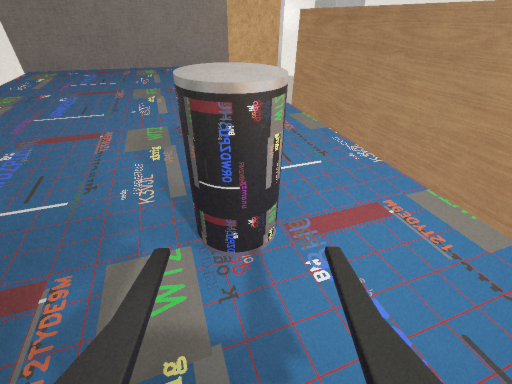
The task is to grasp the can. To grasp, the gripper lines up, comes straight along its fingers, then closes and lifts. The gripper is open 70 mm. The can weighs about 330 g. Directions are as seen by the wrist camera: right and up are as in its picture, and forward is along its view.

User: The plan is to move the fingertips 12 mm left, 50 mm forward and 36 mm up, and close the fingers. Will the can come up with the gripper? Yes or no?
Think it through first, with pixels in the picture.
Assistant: Open fingertips: (177, 177) and (286, 177)
Their height above the table: 62 mm
Way in: clear.
The fingers overlap it by 12 mm from their tips.
They meet a corner or a slope.
That's too steep for friction to hold.
Answer: No

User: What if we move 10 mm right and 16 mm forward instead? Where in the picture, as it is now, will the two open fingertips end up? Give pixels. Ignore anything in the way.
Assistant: (199, 243) and (334, 242)

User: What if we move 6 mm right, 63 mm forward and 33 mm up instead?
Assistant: (209, 182) and (308, 181)
